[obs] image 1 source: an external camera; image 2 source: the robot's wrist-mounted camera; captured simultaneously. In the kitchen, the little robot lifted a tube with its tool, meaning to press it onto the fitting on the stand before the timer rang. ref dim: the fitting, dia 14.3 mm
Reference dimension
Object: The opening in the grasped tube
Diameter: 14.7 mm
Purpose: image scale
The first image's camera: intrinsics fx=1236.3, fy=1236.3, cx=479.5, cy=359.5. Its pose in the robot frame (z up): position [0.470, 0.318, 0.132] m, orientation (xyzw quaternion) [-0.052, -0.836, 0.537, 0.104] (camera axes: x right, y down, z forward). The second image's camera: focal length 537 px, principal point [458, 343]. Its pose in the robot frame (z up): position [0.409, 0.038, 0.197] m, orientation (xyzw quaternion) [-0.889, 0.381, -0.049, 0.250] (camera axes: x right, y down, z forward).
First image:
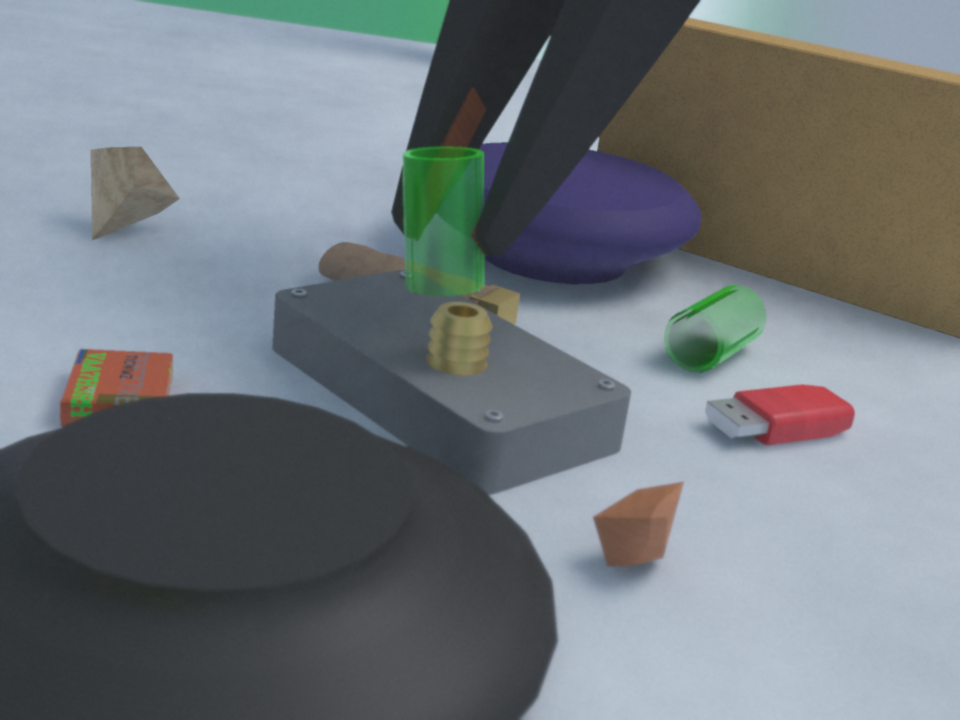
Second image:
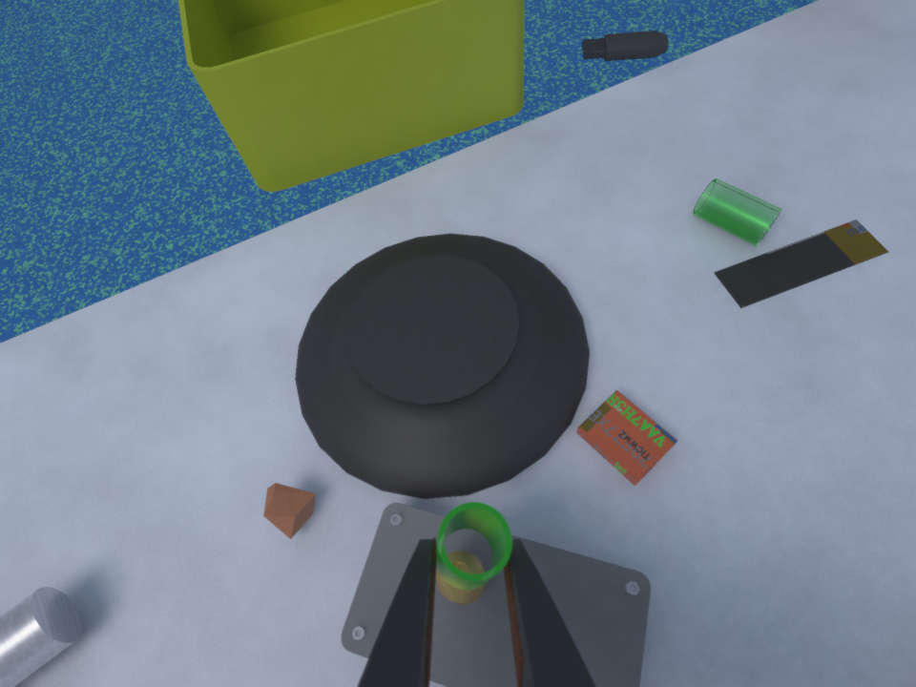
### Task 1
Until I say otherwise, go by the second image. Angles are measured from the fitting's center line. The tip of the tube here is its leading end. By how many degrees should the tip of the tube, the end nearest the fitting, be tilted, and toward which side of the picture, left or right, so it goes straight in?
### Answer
9° to the right
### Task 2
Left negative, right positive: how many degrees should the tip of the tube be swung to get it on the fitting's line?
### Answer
9°
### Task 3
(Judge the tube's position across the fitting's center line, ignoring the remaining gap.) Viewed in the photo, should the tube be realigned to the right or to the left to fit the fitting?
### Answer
Left
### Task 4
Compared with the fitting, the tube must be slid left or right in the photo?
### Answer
Left
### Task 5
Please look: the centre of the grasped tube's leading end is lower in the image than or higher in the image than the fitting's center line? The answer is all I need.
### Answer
higher
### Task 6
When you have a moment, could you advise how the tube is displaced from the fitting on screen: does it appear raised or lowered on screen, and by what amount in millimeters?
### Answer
Raised, 4 mm
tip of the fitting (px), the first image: [462, 311]
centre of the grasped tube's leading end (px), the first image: [445, 286]
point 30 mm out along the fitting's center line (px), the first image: [478, 184]
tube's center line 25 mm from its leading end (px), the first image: [443, 175]
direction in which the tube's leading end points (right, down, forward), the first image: [0.01, 0.95, 0.31]
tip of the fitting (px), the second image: [458, 574]
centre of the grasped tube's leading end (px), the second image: [466, 555]
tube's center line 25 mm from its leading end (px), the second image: [473, 543]
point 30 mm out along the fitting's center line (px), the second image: [446, 561]
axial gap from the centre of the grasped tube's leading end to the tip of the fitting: 6 mm
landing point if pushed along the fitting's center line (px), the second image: [468, 558]
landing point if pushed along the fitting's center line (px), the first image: [442, 312]
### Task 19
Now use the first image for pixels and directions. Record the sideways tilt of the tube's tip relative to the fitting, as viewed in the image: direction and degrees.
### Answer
Right, 7°
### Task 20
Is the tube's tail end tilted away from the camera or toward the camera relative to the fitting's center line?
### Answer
away
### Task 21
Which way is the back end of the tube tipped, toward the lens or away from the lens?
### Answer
Away from the lens
